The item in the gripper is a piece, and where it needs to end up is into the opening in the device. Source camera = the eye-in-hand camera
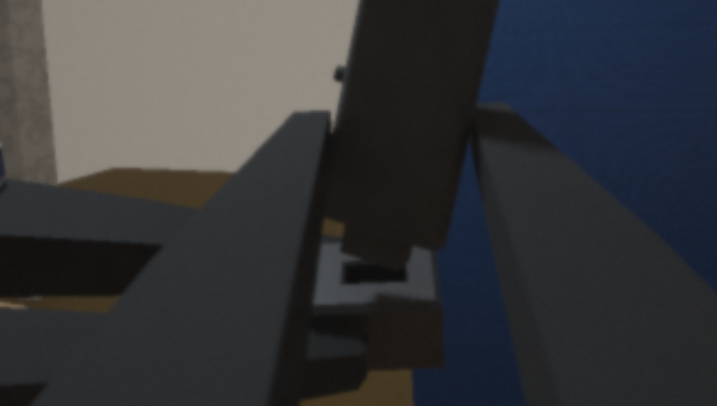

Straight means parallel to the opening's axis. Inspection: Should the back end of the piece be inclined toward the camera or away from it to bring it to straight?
The back end should be inclined 13° toward the camera.

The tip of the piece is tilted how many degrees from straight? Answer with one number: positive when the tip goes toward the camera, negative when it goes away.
+13°

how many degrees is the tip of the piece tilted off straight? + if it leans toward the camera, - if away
+13°

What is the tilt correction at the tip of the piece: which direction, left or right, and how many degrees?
Right, 15°

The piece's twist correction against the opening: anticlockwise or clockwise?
The twist correction is anticlockwise.

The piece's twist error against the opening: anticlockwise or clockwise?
The twist error is clockwise.

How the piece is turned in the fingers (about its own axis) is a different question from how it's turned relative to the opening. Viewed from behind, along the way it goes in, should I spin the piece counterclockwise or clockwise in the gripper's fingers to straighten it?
counterclockwise

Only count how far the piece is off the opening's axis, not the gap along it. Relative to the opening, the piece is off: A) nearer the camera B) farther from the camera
A
